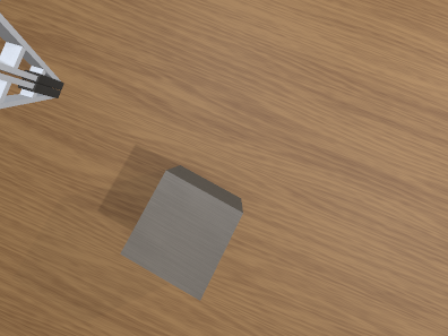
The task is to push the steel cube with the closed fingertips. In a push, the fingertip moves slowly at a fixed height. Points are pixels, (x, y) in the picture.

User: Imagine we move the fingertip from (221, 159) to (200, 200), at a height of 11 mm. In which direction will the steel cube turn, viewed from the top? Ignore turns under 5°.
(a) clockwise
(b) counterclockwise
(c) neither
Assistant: c
